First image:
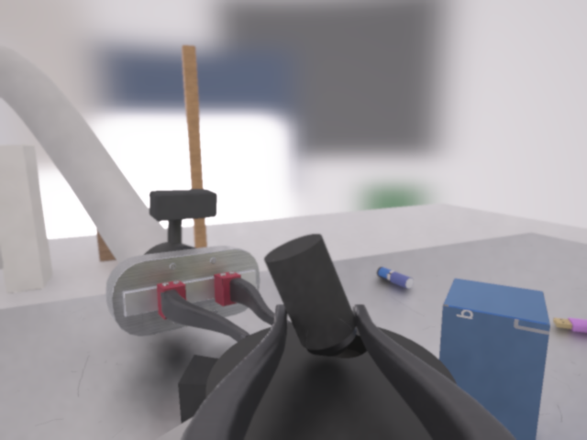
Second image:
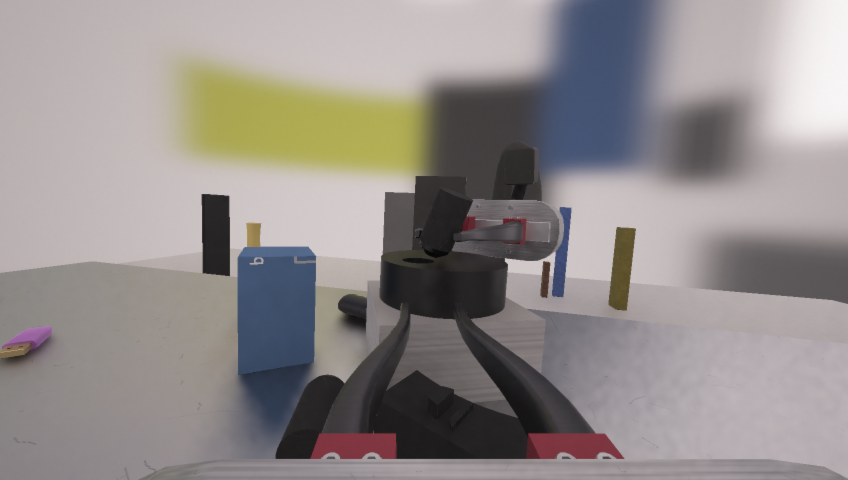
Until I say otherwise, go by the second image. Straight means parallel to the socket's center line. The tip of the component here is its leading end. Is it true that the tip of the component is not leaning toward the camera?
Yes
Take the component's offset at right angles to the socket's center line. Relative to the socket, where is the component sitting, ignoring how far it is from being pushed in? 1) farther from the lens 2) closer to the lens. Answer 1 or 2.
1
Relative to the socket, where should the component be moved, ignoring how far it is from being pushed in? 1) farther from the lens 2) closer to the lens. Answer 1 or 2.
2
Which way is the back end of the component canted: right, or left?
It's canted right.
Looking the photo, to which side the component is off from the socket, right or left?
Right
